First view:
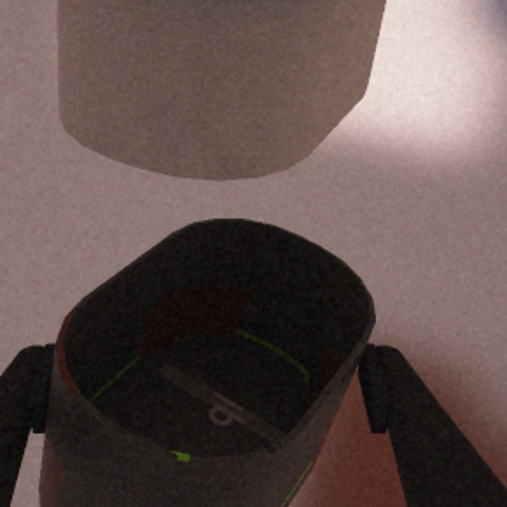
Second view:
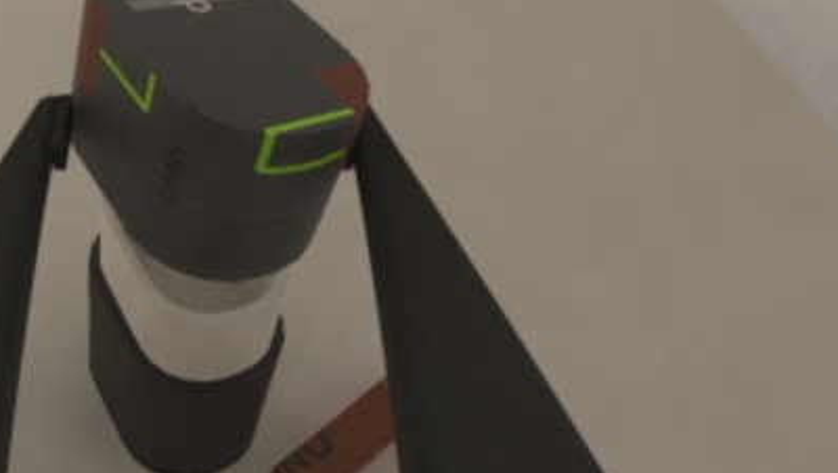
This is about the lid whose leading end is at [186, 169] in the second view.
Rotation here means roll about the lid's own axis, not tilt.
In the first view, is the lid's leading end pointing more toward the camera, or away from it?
Toward
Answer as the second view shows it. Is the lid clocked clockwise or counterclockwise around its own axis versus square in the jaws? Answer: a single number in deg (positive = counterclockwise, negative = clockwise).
31
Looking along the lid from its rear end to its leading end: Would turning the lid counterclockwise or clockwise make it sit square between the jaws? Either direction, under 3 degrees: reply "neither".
Clockwise
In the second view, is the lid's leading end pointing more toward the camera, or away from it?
Away
